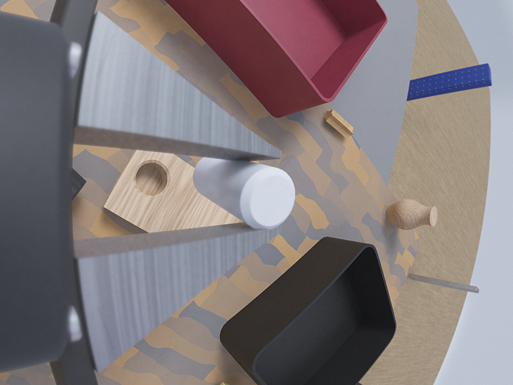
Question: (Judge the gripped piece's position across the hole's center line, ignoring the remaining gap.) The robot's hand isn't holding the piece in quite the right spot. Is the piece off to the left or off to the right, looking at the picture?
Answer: It's off to the right.
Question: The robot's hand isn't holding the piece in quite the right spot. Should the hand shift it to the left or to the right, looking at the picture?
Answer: It should shift it to the left.
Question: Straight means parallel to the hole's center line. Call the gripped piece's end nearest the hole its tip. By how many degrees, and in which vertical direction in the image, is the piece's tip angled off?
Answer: 11° up
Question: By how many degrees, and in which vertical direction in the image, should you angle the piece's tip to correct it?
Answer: 11° down
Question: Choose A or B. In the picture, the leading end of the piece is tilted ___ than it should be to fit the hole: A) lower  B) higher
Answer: B
